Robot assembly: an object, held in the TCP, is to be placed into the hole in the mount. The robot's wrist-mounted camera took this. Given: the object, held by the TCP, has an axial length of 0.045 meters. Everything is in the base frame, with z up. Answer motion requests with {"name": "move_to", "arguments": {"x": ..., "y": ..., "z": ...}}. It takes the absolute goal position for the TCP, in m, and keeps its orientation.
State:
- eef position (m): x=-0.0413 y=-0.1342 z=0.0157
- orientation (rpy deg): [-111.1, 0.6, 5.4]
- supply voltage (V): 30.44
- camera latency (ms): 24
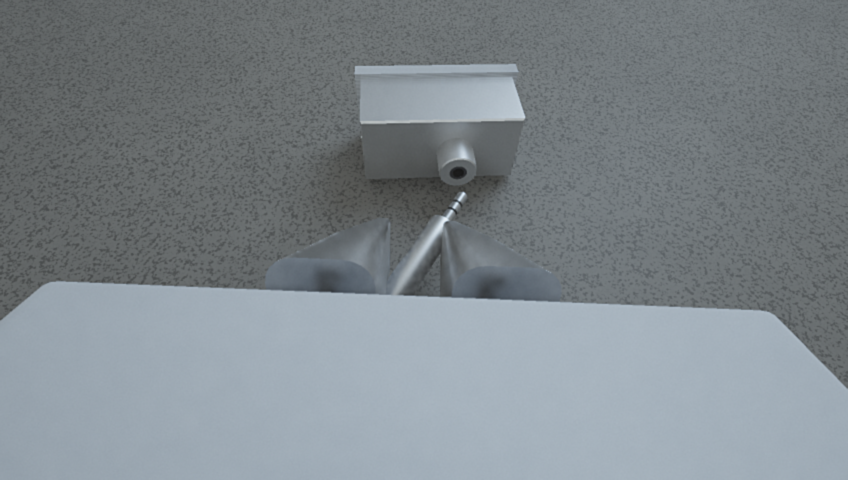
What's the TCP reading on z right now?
0.0157 m
